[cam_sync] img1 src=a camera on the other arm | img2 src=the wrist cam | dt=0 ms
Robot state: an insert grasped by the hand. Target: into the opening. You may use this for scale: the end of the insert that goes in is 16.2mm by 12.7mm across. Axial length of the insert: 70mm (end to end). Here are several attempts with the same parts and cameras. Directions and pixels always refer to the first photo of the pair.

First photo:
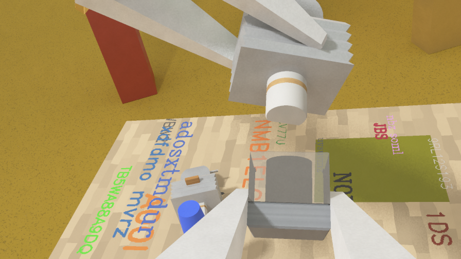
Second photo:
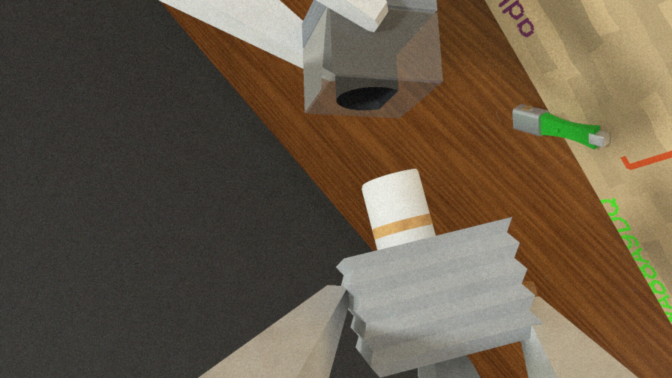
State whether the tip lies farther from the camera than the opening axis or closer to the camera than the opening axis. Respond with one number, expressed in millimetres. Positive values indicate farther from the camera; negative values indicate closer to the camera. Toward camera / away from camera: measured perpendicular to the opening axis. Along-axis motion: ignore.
4.5
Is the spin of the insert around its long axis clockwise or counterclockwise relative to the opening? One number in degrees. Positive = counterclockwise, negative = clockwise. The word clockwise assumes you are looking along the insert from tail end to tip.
14
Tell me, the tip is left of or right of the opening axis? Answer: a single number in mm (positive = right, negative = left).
-1.3
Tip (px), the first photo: [286, 117]

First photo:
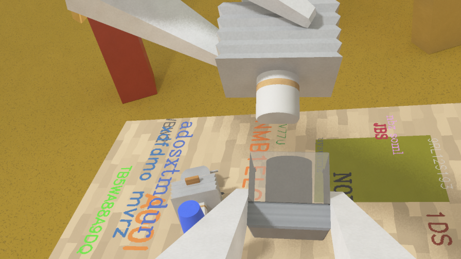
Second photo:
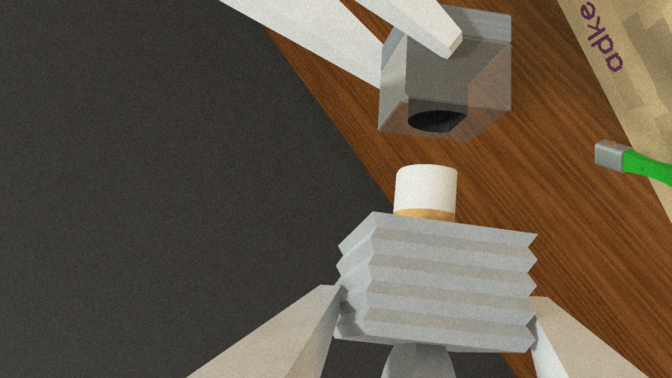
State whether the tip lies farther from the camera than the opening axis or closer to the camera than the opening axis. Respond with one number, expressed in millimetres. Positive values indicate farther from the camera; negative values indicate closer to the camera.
-3.5
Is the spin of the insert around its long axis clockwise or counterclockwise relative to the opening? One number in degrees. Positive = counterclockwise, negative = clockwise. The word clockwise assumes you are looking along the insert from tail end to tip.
1
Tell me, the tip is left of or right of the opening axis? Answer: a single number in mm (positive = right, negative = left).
-4.4
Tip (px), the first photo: [277, 119]

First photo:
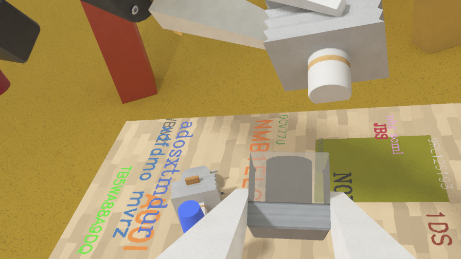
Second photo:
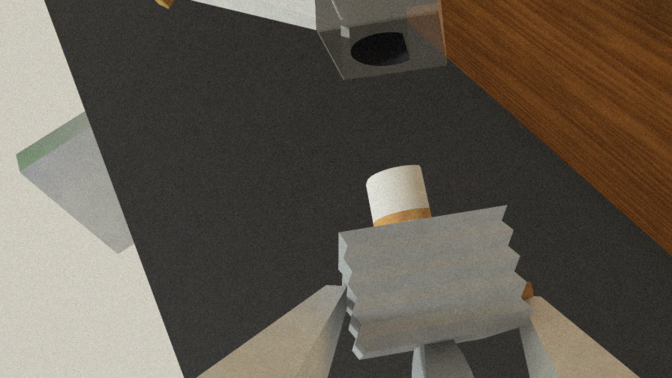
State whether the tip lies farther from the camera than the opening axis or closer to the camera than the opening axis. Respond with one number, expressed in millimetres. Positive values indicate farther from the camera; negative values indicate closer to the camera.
-0.4
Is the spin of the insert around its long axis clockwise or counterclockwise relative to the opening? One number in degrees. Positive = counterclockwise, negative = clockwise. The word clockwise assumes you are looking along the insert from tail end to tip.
-14
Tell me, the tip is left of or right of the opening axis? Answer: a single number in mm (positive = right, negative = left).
15.1
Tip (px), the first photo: [329, 95]

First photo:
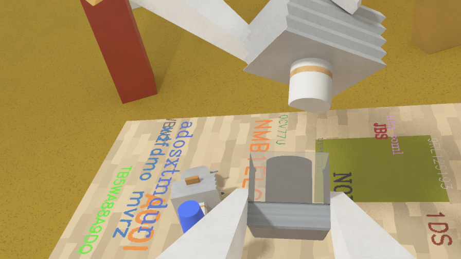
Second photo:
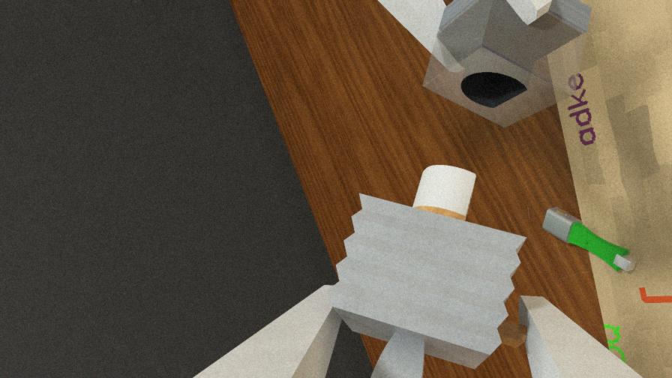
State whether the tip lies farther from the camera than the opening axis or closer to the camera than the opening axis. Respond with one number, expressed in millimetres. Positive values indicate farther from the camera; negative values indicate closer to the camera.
-0.2
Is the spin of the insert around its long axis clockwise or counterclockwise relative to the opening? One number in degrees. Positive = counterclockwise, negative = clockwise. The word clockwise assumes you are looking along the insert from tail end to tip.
30
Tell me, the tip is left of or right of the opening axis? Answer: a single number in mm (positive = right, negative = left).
7.5
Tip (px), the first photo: [309, 106]

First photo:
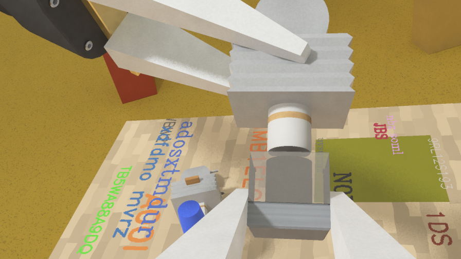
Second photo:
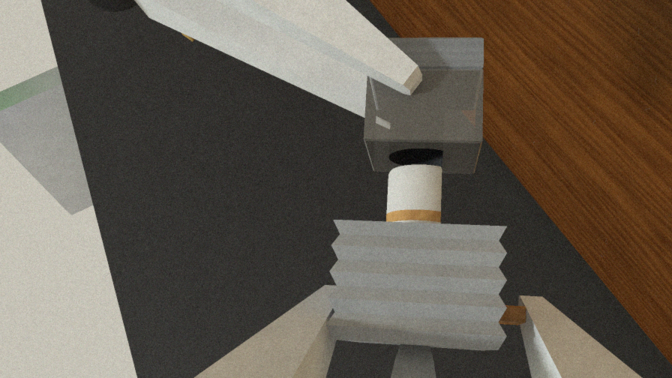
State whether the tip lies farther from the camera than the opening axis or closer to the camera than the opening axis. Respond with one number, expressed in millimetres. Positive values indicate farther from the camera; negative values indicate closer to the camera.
0.0
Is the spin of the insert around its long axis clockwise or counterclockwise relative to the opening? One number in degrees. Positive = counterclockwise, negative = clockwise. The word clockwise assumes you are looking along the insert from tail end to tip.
0
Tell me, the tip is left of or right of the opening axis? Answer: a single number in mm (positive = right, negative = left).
0.0
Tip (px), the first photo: [289, 152]
